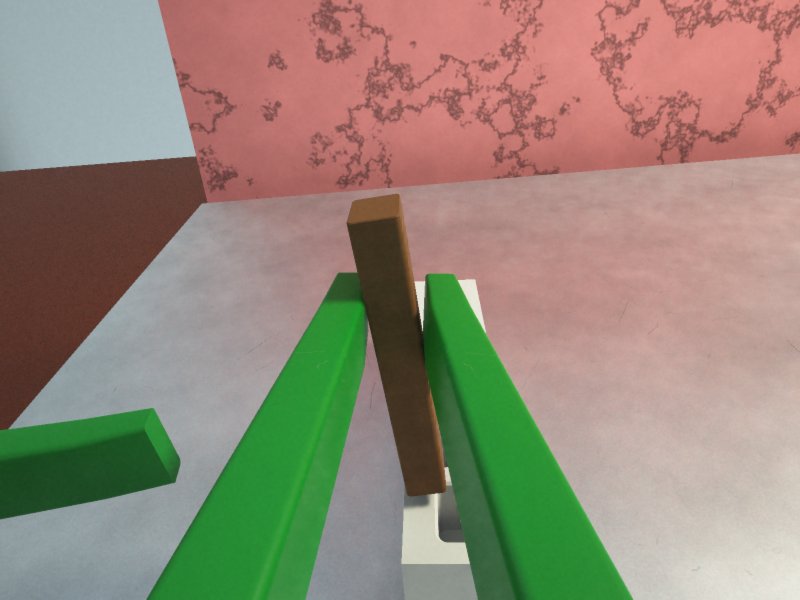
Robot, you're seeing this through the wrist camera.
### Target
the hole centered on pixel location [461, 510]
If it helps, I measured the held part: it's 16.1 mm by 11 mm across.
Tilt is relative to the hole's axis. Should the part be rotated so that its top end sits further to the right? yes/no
yes
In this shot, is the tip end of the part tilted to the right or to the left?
It's tilted to the right.
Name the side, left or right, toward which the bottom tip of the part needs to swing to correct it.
left
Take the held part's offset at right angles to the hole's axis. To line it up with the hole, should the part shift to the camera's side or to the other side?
the camera's side
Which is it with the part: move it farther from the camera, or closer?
Move it closer to the camera, 9.6 mm.
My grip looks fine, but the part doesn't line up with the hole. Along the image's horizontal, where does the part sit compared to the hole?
To the left of it.
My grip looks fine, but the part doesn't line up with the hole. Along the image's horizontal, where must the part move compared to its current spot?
To the right of it.
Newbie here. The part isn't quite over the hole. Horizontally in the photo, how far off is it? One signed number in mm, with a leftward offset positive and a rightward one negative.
+9.8 mm
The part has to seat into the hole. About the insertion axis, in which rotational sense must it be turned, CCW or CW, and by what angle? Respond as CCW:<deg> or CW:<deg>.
CW:2
